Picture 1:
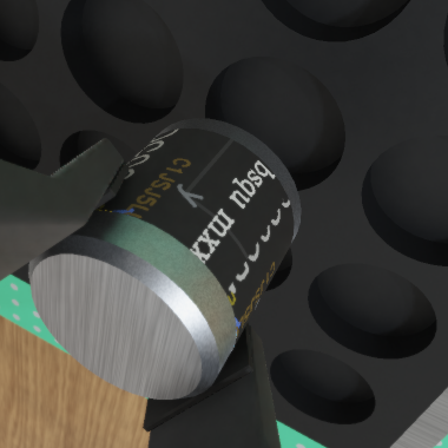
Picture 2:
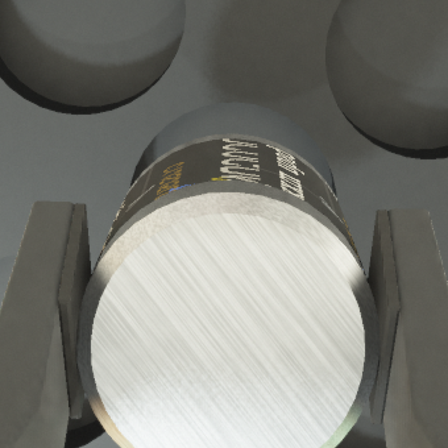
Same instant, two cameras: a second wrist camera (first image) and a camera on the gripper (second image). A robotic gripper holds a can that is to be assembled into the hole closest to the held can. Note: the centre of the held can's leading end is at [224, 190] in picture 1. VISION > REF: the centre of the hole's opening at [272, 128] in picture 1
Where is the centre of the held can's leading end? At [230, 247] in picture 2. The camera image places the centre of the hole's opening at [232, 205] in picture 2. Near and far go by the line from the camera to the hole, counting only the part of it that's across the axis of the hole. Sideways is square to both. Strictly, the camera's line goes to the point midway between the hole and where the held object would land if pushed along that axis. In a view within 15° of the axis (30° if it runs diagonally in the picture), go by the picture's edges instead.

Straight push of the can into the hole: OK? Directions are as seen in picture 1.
Yes. It's lined up and straight, so slide it straight in.
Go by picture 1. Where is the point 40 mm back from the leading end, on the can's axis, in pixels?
[119, 324]
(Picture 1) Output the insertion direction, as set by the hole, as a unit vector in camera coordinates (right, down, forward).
[0.41, -0.57, 0.72]
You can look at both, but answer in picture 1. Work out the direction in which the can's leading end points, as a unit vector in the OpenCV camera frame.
[0.41, -0.57, 0.72]
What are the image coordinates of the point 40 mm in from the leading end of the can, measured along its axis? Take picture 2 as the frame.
[228, 343]
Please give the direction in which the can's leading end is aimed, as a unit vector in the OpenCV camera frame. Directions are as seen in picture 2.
[-0.01, -0.05, 1.00]
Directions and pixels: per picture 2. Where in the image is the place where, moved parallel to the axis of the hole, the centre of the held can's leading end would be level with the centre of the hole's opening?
[231, 203]
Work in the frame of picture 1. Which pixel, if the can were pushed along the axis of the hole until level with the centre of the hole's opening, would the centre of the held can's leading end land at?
[271, 129]
